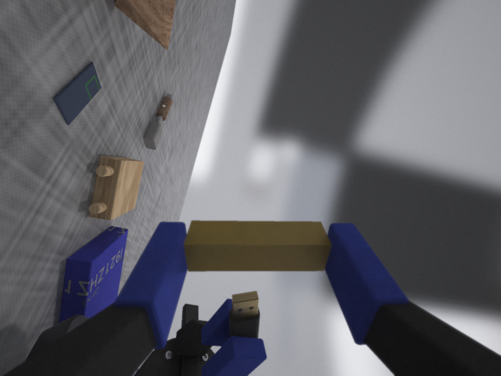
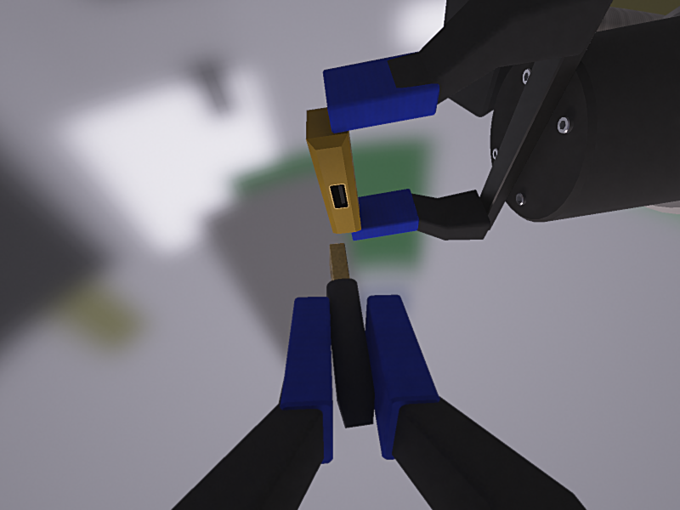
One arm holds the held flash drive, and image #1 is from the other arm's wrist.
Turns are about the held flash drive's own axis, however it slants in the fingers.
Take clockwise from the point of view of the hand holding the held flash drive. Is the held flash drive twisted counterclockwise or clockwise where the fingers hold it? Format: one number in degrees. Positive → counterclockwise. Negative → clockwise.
0
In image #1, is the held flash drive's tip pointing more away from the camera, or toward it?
toward
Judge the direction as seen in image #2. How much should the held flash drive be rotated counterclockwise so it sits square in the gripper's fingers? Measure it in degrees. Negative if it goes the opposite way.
0
